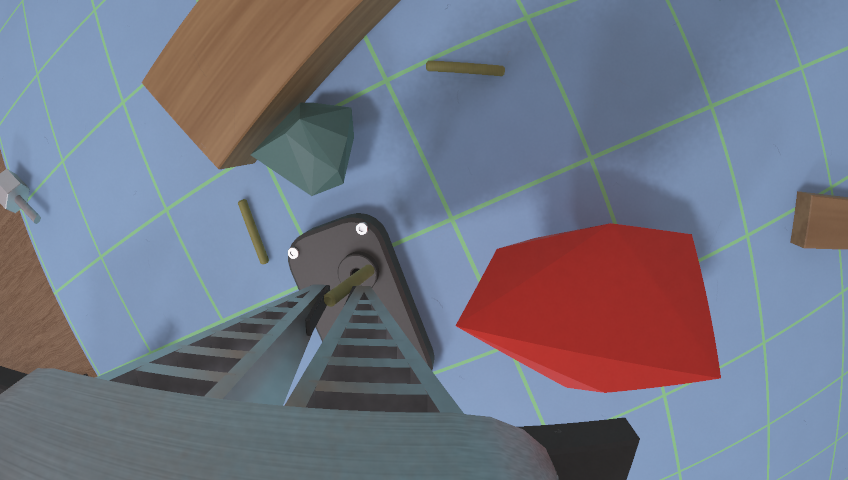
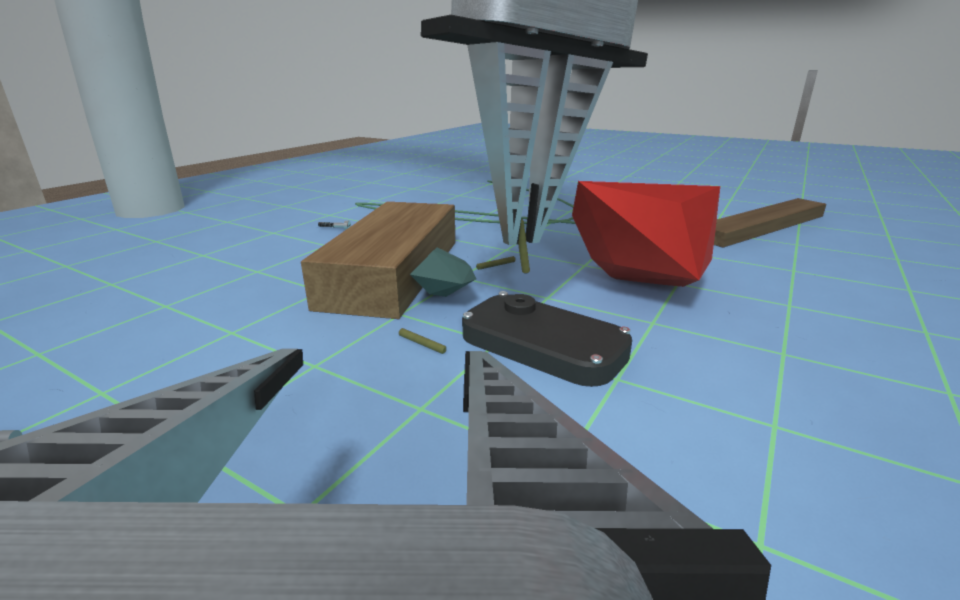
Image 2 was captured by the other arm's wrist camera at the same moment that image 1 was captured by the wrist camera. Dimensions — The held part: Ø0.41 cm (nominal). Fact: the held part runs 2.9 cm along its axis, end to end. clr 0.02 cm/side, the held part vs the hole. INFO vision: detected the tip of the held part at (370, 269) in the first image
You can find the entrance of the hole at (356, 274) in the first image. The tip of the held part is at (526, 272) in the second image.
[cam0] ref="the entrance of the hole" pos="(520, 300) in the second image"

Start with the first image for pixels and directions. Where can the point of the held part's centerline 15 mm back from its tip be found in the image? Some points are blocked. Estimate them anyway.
(349, 284)
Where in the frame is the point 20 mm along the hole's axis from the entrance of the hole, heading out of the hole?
(341, 293)
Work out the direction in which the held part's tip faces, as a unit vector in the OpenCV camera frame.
[0.31, -0.26, 0.92]
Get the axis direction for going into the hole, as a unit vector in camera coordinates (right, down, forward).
[0.10, -0.24, 0.97]
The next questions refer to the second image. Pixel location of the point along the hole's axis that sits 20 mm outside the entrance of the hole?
(521, 261)
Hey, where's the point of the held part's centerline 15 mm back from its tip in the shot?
(522, 245)
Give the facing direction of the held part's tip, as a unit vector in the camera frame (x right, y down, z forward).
[0.16, 0.82, 0.54]
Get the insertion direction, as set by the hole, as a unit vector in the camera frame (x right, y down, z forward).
[0.00, 0.91, 0.42]
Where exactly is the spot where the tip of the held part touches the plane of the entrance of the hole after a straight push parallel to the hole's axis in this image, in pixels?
(525, 292)
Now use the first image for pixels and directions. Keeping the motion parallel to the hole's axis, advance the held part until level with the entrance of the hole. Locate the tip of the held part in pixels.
(376, 260)
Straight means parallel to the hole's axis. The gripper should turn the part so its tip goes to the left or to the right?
So the tip goes to the left.
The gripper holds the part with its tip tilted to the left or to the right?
The tip is tilted to the right.
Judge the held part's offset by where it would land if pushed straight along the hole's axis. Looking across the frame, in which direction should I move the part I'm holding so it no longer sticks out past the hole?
To the left.
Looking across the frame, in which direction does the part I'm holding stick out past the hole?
To the right.
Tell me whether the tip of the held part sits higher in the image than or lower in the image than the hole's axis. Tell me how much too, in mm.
6 mm higher
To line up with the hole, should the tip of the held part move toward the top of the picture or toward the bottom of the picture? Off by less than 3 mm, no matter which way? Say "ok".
Down
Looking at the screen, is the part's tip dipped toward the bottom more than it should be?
No
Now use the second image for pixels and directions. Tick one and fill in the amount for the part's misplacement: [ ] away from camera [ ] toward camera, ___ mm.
Away from camera, 9 mm
